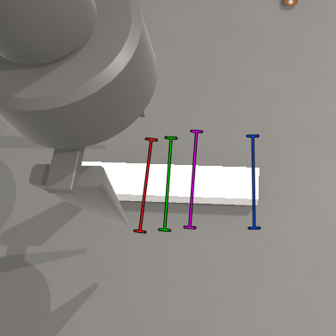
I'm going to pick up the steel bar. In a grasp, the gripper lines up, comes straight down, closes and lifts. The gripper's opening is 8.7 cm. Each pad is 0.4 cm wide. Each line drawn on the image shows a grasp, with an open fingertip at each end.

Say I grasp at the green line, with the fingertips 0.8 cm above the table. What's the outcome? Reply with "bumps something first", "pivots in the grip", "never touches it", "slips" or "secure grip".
secure grip
